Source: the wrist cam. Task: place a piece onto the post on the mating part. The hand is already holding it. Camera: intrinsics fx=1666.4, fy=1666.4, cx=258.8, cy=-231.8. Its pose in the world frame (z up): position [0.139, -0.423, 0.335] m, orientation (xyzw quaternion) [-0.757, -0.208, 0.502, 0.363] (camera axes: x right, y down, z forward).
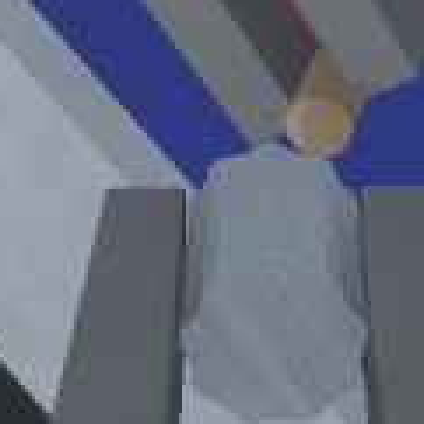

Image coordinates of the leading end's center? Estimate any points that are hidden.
[273, 214]

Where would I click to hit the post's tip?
[318, 127]

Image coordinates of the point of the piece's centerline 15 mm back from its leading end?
[274, 317]

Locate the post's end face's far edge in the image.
[307, 153]

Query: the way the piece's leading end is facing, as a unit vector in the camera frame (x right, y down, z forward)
[0.00, -0.33, 0.94]

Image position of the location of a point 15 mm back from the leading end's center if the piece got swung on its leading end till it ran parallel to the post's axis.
[228, 314]

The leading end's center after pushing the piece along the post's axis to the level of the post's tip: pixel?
[307, 136]

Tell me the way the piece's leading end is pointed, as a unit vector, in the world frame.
[-0.84, 0.54, 0.03]

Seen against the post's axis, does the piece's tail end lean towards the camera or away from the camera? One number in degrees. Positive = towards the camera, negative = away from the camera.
6

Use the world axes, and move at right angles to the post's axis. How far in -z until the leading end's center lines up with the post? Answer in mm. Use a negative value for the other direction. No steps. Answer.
0

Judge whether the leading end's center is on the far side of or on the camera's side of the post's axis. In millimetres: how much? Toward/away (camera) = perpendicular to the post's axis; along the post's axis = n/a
far side, 2 mm

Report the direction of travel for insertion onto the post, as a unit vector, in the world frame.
[-0.70, 0.70, -0.12]

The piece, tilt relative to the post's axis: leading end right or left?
left

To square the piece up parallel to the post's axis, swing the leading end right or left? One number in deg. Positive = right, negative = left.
14

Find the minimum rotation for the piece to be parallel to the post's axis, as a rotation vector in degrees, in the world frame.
[-5, -7, -12]
